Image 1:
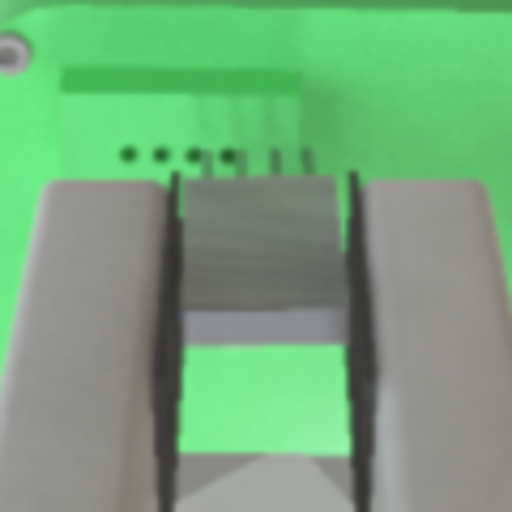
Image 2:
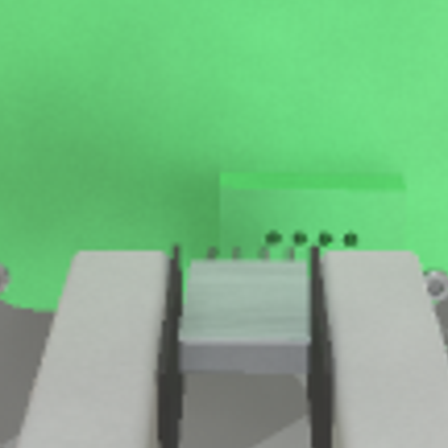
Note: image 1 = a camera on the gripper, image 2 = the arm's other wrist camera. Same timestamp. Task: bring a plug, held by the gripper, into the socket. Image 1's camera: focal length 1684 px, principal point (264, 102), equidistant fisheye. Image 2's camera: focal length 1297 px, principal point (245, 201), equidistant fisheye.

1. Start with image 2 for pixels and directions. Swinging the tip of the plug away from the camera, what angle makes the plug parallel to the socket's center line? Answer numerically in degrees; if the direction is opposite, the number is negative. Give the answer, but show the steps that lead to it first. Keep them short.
Tip at (250, 251)
30 mm back along its center line: (244, 354)
If it were straight, that would be at (251, 355)
The difference has a component of 1.0 px toward the camera
At about 7.63 px/mm, that's 1.0 / 7.63 = 0.1 mm
Its tail end leans asin(0.1 / 30) = 0° that way
Answer: 0

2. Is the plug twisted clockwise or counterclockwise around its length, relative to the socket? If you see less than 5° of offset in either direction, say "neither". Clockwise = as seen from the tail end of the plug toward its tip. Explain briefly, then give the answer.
Across its tip, its midline runs from (207, 250) to (294, 251)
Matched to the socket, that would run from (207, 250) to (294, 252)
So it's rolled about 1° counterclockwise
Answer: neither

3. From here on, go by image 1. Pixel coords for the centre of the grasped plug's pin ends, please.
(257, 153)

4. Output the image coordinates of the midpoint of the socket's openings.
(178, 156)

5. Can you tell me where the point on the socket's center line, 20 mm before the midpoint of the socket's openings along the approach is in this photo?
(169, 261)

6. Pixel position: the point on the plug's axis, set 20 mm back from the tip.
(263, 260)

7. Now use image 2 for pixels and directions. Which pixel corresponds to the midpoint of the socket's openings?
(312, 239)

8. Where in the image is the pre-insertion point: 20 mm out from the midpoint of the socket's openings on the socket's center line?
(319, 303)

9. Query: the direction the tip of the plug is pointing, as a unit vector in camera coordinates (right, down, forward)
[0.03, -0.36, 0.93]

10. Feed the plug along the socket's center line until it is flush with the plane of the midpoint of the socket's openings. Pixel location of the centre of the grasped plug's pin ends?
(250, 247)

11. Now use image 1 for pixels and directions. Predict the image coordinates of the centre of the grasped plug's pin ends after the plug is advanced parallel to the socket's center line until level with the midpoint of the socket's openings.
(257, 147)
